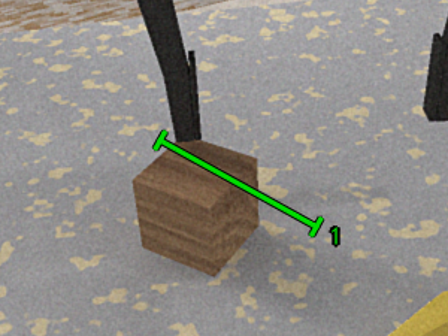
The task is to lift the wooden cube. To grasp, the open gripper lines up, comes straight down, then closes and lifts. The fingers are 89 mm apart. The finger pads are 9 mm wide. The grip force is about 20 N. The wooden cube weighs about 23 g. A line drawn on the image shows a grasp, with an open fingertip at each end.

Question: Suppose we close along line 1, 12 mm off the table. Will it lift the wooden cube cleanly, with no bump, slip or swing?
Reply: No.
